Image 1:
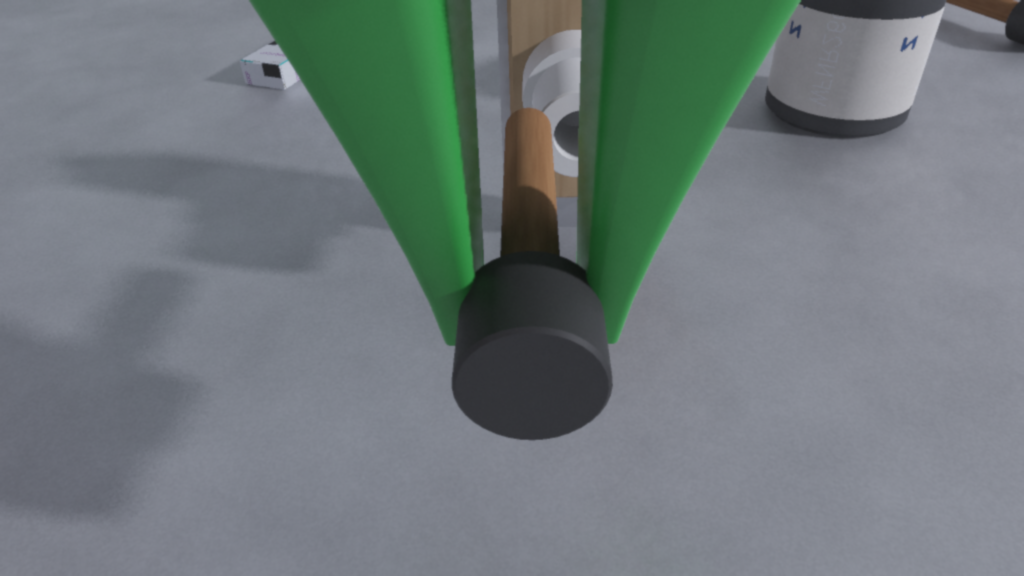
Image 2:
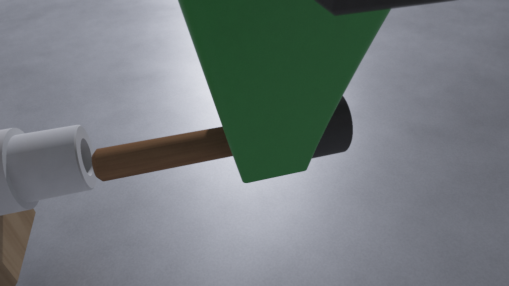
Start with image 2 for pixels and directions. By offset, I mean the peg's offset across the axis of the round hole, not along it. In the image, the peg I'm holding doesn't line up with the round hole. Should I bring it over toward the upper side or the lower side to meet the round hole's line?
upper
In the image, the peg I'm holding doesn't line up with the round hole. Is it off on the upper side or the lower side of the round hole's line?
lower
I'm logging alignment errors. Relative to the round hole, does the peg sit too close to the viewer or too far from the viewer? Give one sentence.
It sits too close to the viewer.
